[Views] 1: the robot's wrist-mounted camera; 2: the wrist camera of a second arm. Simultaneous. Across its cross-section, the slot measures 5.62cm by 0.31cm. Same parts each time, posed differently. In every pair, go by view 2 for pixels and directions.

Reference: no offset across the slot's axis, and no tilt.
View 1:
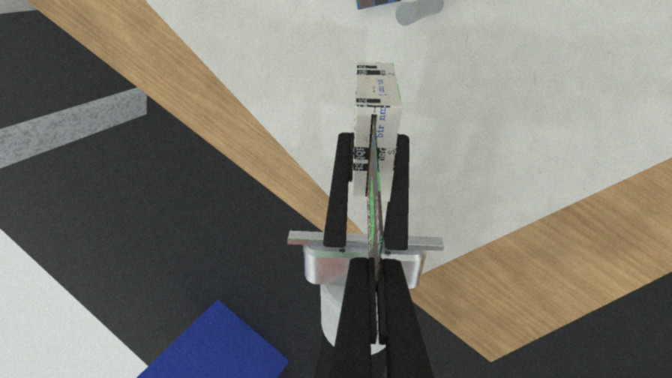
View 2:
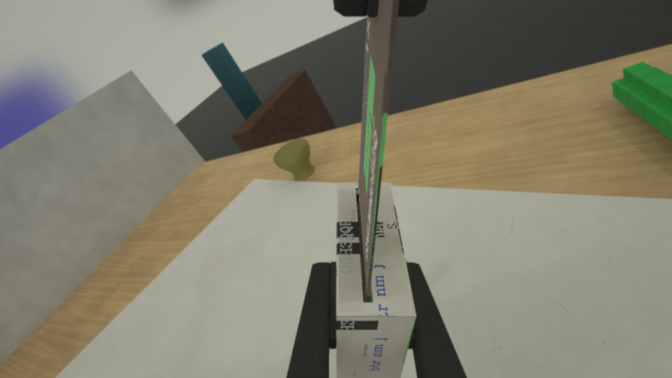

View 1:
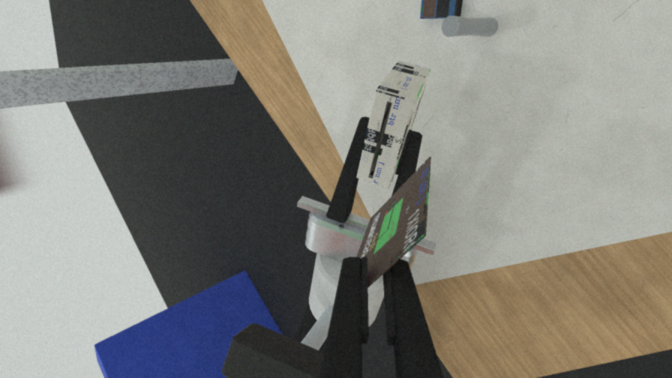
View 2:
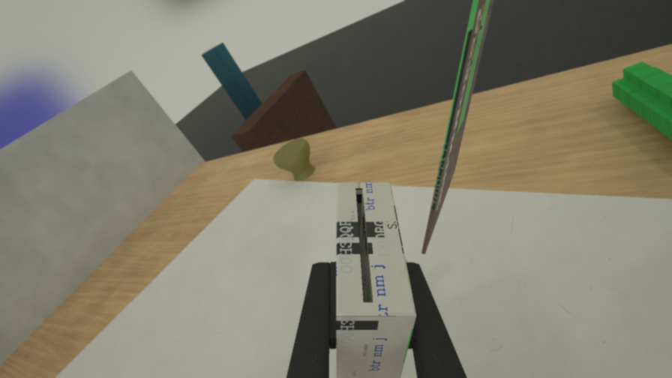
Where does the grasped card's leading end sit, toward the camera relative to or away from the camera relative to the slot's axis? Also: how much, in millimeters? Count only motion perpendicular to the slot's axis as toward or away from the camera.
6 mm toward
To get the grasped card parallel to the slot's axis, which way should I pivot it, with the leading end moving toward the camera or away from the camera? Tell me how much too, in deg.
12 degrees away
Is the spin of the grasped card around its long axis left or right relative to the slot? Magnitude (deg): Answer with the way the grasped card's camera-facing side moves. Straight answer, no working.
24 degrees left
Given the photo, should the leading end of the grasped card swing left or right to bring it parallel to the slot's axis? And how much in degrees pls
0 degrees
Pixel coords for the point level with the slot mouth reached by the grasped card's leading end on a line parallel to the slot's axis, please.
(427, 260)
